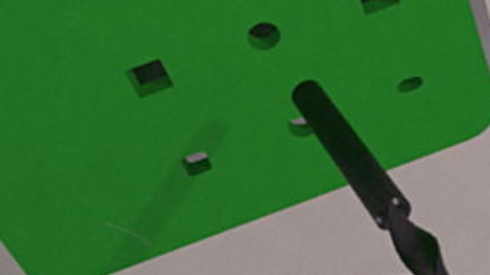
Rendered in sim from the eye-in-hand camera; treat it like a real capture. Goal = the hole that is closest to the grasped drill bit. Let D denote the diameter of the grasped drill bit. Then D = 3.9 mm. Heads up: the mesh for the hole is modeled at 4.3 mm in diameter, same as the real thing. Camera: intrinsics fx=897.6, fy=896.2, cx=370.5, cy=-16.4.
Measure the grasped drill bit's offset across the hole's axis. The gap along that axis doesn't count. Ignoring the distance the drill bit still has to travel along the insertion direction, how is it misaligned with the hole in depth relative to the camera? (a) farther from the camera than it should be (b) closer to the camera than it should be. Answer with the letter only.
a

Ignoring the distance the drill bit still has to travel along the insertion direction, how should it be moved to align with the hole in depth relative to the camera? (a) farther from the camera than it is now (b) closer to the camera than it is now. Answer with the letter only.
b

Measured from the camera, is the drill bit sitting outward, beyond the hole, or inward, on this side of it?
Outward

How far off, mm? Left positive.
-4 mm

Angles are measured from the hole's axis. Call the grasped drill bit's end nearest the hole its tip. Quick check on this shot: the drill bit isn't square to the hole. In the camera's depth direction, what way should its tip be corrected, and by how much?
Toward the camera, 2°

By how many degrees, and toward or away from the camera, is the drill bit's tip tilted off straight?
2 degrees, away from the camera.

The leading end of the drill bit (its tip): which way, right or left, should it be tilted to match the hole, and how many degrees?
Right, 14°
